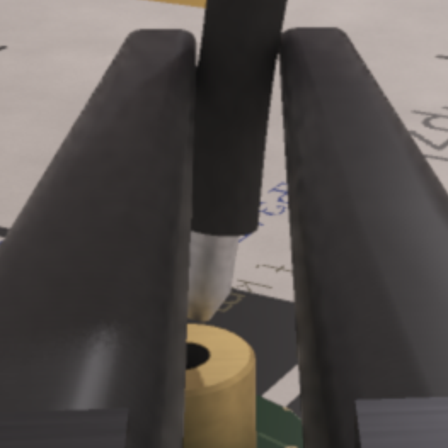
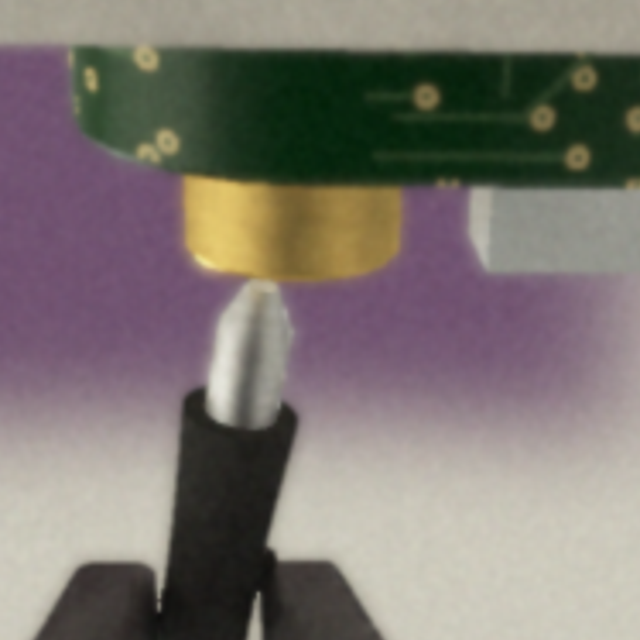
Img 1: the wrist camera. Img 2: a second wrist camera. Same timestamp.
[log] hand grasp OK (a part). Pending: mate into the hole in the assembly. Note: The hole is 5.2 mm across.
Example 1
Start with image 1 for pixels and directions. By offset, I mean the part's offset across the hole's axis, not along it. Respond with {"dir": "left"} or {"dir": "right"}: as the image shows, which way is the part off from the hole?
{"dir": "right"}
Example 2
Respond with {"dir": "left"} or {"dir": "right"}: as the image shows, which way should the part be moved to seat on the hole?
{"dir": "left"}
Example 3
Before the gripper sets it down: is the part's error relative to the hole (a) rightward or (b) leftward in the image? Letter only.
a
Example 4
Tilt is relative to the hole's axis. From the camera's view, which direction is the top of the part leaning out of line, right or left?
Right
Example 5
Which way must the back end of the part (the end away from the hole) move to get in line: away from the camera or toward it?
Toward it
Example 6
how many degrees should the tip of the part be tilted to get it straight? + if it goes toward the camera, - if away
-4°
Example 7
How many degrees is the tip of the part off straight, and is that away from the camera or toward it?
4°, toward the camera
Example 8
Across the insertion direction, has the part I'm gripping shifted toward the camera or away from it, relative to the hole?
It has shifted away from the camera.
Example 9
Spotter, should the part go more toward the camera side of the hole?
Yes
